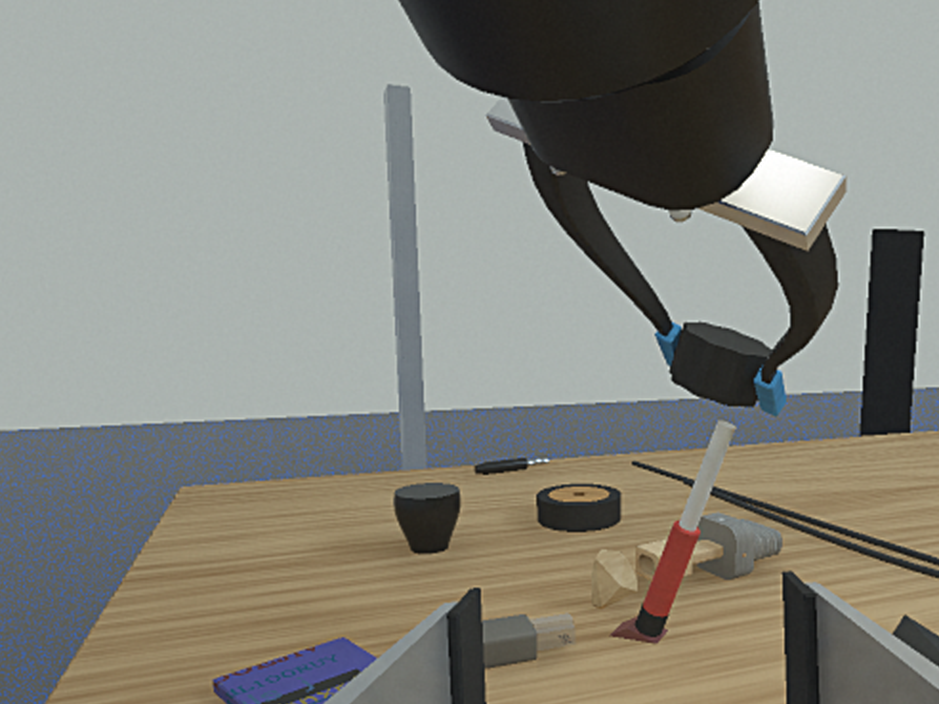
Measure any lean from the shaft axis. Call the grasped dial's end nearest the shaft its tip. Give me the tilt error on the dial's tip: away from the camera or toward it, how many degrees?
Away from the camera, 3.1°

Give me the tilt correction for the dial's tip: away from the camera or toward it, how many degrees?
Toward the camera, 3.1°

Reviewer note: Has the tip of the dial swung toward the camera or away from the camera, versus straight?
The tip has swung 3.1° away from the camera.

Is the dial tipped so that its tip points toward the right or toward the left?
Its tip points toward the right.

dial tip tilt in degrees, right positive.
2.0

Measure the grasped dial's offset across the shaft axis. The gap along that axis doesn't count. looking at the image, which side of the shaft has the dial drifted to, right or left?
left

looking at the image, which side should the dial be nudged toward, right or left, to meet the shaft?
right
